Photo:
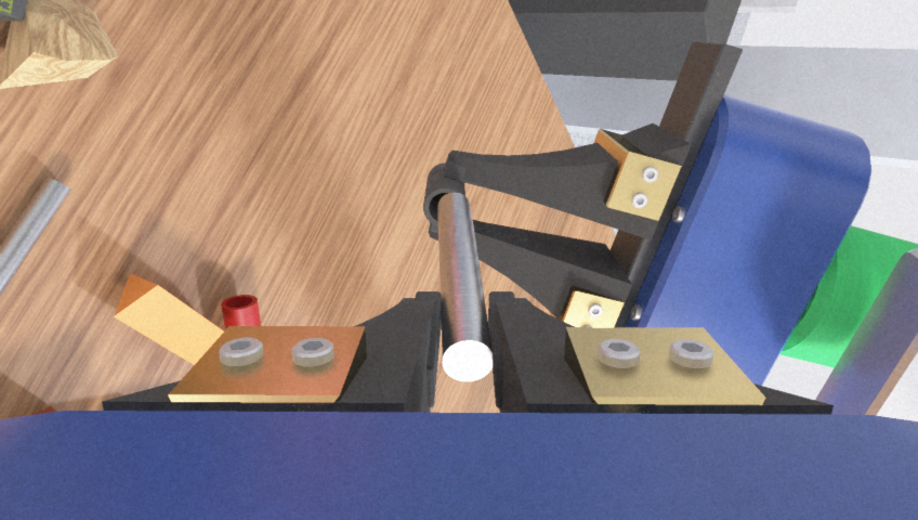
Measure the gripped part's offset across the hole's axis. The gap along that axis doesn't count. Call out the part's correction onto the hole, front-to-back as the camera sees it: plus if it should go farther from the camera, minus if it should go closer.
+3 mm
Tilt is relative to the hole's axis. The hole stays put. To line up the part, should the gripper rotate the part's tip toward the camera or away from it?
Rotate the tip 6.4° away from the camera.
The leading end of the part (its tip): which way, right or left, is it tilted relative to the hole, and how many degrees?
Left, 2.0°
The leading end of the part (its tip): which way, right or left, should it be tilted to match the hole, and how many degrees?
Right, 2.0°
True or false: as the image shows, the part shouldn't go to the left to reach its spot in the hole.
False
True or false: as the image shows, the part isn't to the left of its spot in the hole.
True
